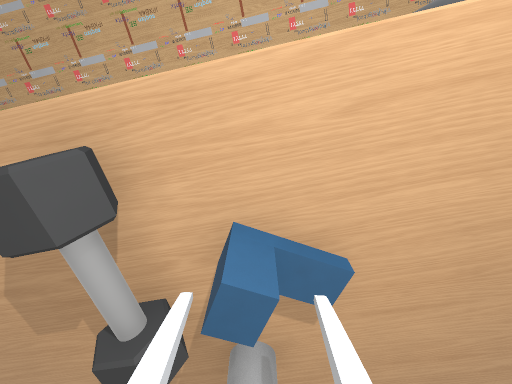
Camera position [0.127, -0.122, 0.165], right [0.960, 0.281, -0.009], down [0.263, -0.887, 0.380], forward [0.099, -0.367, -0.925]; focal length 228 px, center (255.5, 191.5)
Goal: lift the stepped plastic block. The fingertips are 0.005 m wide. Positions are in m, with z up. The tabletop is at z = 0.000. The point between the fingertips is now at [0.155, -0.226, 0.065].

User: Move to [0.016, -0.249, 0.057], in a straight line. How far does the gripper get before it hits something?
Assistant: About 0.021 m

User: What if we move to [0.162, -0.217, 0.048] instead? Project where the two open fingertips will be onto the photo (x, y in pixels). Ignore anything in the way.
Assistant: [213, 266] and [324, 268]

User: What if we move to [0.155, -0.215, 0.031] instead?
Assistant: [208, 244] and [309, 247]
